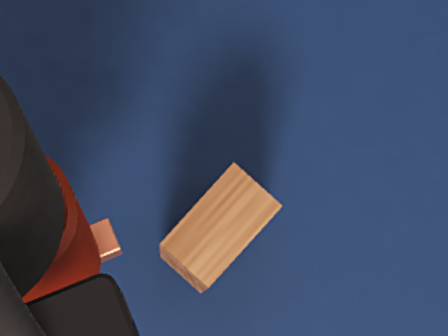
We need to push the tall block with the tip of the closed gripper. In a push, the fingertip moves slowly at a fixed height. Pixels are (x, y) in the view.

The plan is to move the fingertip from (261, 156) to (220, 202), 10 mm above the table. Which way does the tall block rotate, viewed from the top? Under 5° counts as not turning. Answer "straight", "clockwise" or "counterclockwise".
counterclockwise
